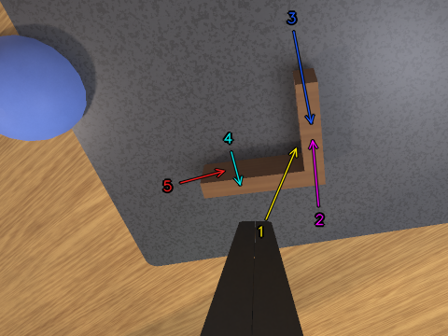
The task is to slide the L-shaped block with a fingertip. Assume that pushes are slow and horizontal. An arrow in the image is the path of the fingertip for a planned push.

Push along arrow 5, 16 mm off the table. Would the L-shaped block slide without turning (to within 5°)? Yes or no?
Yes
